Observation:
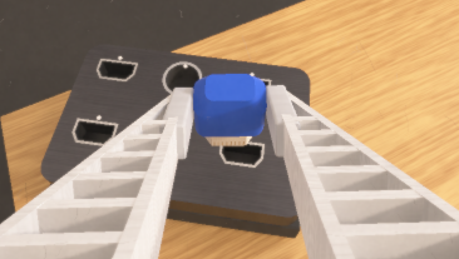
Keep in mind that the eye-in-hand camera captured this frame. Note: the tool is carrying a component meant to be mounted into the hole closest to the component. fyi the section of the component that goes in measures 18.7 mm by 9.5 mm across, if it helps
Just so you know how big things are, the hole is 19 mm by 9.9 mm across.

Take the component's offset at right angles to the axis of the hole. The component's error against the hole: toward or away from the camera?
Toward
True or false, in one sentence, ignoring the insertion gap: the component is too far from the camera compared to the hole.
False, it is not too far from the camera.
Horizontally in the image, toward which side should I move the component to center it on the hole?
The right.
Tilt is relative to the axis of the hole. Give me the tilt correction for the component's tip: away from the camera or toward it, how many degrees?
Away from the camera, 3°
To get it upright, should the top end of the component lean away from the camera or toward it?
toward
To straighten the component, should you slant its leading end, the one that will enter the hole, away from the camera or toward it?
away
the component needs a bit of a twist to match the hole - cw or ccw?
cw
